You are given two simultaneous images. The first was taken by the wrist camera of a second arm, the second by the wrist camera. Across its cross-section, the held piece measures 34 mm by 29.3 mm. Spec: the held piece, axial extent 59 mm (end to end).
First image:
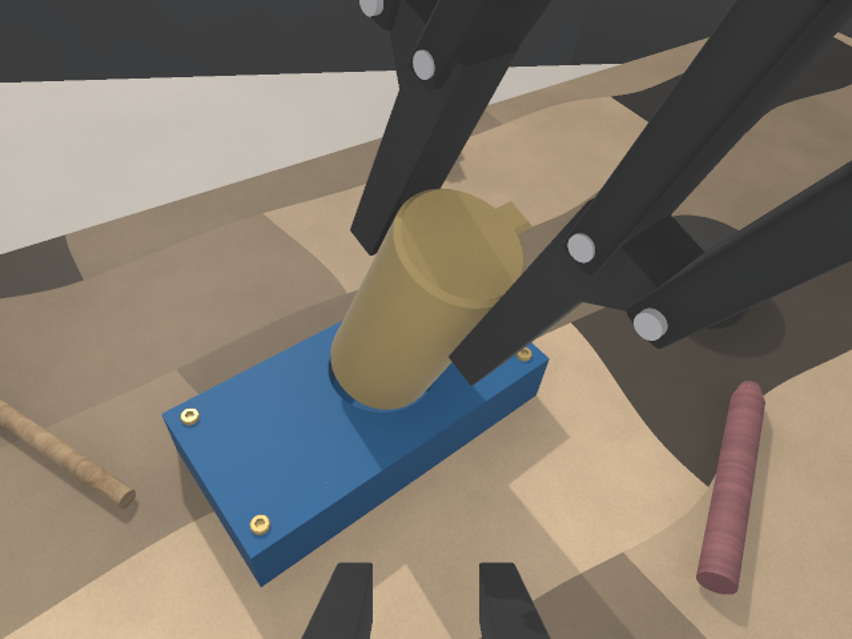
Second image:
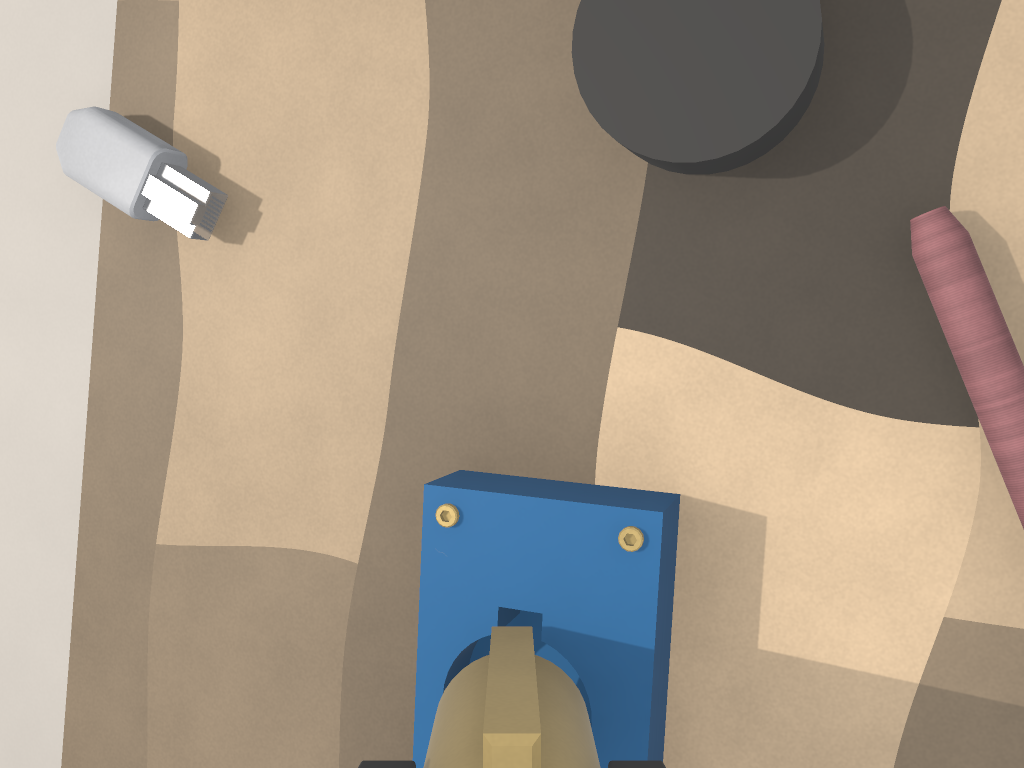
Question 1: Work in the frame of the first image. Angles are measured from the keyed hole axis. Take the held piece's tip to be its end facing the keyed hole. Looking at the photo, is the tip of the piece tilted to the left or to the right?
To the left.
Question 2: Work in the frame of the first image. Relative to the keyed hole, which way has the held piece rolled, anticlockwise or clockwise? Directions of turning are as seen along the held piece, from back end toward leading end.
Anticlockwise
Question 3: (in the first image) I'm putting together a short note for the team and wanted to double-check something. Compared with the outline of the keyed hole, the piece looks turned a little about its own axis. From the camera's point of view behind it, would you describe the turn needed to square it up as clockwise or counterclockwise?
Clockwise
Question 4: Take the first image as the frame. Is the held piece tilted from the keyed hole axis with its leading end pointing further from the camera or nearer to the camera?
Further
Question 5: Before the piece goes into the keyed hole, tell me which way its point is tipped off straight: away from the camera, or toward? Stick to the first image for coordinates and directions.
Away
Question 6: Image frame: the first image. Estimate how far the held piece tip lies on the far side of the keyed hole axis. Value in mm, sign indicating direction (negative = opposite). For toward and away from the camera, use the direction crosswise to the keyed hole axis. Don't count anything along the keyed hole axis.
-1.5
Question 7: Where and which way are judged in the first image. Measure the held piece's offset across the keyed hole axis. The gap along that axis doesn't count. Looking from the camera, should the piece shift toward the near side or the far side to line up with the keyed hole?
Far side
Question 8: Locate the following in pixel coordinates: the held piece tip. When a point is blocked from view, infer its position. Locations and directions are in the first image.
(381, 361)
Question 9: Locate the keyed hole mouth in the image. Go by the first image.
(382, 367)
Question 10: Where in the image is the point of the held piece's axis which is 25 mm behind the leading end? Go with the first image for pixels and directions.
(409, 320)
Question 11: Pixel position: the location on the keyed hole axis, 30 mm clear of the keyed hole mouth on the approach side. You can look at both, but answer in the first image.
(385, 295)
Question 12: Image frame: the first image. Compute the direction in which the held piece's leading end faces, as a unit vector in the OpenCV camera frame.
[-0.34, 0.46, 0.82]
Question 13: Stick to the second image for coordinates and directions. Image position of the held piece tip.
(512, 726)
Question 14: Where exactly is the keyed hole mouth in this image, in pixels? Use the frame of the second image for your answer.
(515, 710)
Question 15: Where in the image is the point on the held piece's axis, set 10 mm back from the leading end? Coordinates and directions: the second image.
(512, 746)
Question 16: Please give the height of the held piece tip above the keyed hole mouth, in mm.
4.6
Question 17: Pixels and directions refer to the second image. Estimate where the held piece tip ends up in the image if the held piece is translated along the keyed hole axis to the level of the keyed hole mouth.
(519, 717)
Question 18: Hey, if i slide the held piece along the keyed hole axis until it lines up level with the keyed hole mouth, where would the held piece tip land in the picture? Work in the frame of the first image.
(380, 371)
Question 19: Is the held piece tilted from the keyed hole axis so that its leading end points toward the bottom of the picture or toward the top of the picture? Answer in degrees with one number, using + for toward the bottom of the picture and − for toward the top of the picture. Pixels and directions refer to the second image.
4.1
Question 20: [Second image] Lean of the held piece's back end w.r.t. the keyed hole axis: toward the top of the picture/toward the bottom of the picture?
Up
